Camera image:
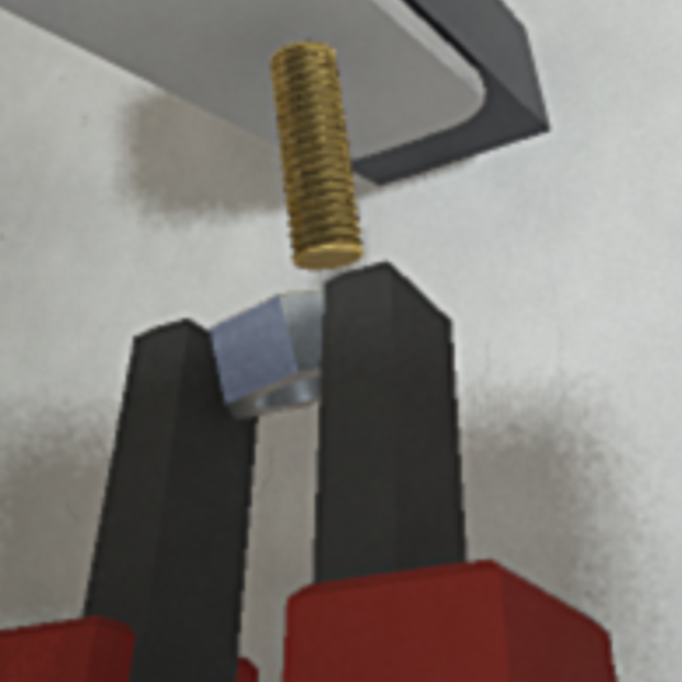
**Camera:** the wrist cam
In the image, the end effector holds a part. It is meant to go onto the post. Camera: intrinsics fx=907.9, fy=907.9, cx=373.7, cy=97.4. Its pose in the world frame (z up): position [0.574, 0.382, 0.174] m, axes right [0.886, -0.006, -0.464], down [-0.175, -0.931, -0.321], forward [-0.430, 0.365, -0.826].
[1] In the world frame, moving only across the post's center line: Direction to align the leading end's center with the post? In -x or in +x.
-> -x
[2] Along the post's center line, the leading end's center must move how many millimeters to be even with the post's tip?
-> 10 mm
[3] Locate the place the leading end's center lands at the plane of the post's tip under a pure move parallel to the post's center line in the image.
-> (275, 234)
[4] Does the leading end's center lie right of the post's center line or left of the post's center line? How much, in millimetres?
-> Left, 6 mm
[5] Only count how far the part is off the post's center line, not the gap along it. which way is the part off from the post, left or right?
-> left
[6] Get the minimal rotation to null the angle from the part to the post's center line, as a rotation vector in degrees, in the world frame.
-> [-1, 0, -9]
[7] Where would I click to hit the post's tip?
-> (328, 260)
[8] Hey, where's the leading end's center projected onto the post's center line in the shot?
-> (338, 334)
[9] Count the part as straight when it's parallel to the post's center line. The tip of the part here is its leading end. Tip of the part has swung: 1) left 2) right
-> 1
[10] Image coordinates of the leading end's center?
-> (284, 317)
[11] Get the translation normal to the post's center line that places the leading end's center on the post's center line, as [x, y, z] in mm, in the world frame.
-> [-1.5, -0.2, -15.1]
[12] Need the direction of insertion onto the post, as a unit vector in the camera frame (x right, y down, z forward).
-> [-0.15, -0.89, 0.43]
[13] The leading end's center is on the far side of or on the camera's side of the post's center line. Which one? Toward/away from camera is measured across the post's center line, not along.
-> Camera's side
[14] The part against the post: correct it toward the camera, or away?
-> away
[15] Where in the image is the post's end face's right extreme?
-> (364, 255)
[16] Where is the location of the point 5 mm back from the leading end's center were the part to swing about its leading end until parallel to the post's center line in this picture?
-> (289, 362)
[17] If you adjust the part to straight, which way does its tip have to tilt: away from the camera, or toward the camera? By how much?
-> Toward the camera, 3.6 degrees
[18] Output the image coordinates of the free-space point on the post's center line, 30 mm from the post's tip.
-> (360, 505)
